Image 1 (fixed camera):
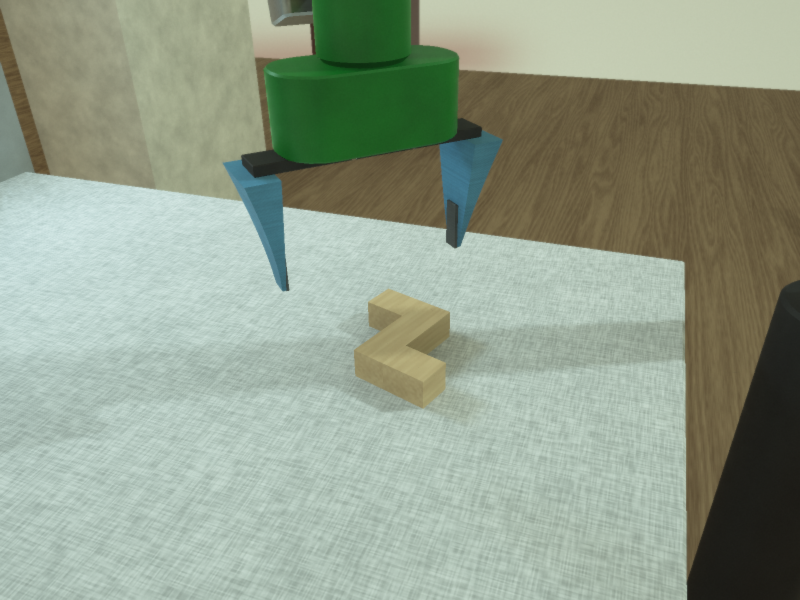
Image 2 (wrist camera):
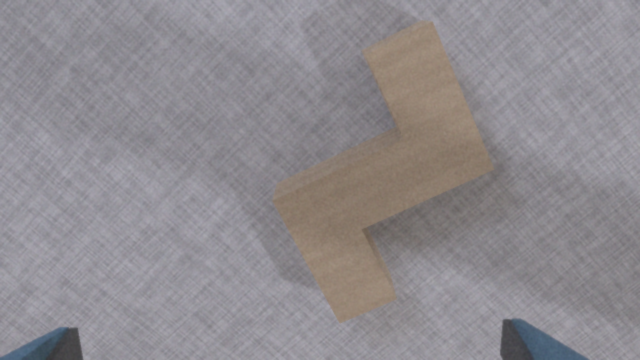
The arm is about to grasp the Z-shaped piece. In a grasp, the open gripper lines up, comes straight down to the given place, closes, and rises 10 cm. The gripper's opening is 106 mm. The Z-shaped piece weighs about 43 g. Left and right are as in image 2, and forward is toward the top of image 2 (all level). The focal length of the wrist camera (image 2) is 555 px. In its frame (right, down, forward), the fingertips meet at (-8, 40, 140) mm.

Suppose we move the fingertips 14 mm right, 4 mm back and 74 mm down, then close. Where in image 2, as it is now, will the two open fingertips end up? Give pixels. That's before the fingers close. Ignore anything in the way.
(198, 242) and (476, 237)

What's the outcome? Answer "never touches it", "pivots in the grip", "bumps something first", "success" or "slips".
success
